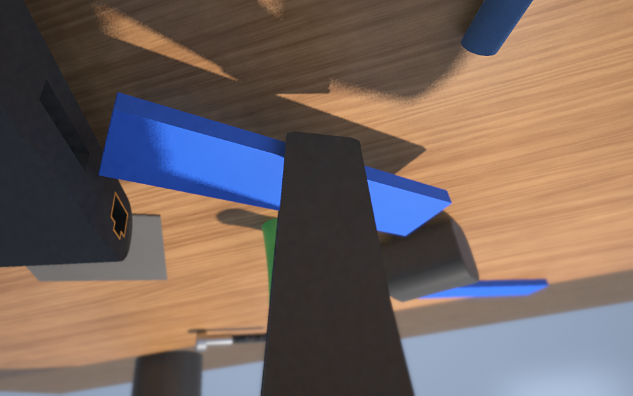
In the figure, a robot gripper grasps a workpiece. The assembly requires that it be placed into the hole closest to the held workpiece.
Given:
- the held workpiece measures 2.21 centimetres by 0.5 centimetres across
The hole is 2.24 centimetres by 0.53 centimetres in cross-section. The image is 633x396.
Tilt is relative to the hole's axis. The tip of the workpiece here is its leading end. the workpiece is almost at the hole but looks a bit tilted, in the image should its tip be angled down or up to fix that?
its tip should be angled down.

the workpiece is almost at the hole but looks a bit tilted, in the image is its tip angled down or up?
its tip is angled up.

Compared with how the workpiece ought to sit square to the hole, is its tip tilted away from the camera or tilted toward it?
Toward it

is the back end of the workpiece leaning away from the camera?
yes

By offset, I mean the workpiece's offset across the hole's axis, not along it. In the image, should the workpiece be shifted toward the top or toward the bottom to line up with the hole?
Toward the top

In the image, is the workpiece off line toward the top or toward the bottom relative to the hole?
Toward the bottom

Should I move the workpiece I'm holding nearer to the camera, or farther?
I should move it nearer.

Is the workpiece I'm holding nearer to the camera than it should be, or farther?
It's farther than it should be.

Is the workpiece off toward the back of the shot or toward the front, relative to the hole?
Toward the back
